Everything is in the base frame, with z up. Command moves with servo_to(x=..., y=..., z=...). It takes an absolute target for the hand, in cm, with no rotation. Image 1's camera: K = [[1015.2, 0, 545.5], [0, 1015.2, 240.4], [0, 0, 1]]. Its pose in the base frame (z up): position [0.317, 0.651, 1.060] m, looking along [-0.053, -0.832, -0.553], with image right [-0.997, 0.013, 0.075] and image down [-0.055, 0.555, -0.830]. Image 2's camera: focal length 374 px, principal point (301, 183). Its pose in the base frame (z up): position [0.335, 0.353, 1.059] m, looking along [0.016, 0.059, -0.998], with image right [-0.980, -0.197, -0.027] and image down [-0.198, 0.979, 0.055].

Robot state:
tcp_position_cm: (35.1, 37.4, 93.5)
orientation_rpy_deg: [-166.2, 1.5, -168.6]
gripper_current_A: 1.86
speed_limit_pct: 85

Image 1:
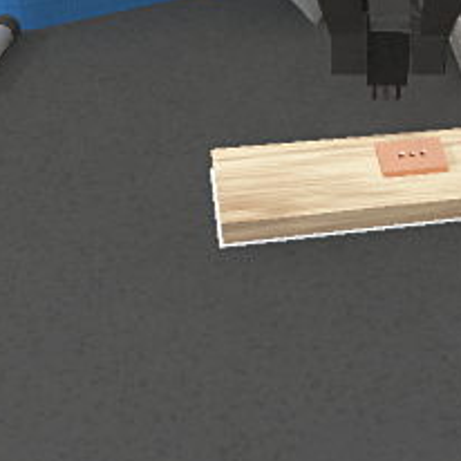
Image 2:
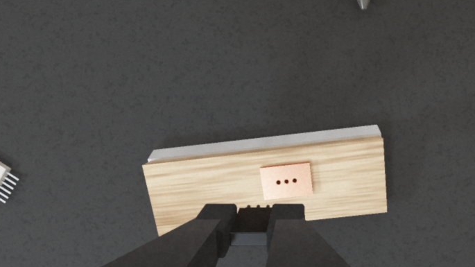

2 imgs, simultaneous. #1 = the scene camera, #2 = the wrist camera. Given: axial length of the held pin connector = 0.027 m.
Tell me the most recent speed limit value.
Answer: 85%
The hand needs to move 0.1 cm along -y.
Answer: servo_to(x=35.1, y=37.3, z=93.5)
